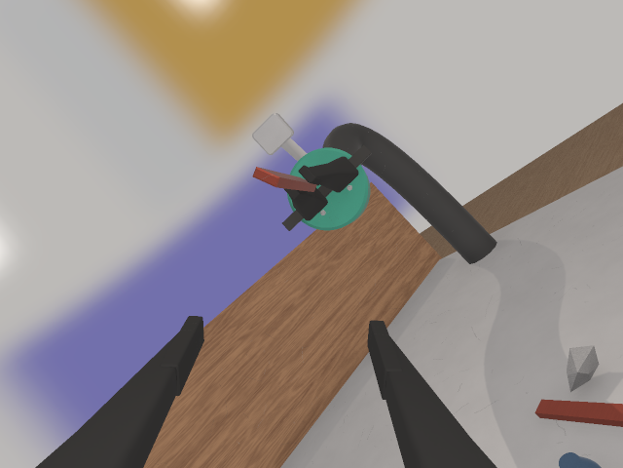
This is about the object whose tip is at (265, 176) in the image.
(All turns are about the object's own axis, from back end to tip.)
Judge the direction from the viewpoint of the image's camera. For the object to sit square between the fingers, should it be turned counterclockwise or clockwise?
clockwise
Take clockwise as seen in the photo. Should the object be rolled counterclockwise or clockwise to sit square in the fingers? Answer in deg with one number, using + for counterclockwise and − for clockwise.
-23
